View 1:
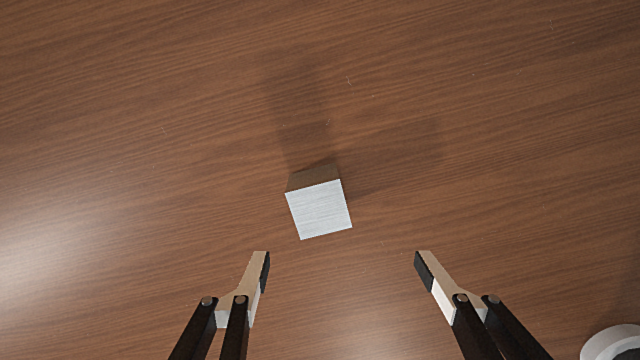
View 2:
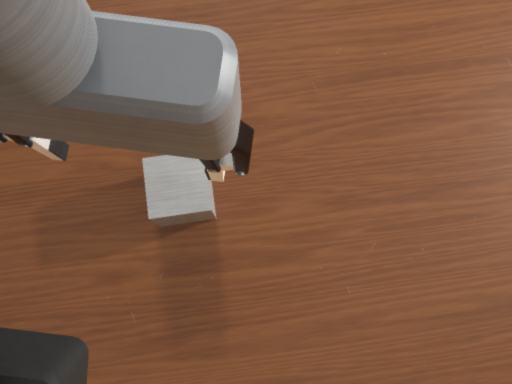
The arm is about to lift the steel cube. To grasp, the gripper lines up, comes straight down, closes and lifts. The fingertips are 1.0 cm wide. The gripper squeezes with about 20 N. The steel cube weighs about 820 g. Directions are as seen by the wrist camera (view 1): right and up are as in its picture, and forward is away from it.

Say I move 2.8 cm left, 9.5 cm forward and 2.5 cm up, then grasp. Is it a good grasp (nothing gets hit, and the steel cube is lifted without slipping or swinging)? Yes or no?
Yes

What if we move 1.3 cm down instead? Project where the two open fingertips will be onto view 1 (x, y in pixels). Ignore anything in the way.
(269, 278) and (414, 278)

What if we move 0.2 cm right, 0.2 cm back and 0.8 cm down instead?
(271, 272) and (418, 272)

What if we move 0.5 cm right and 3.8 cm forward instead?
(286, 243) and (403, 243)

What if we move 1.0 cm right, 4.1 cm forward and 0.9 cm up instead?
(292, 230) and (408, 230)
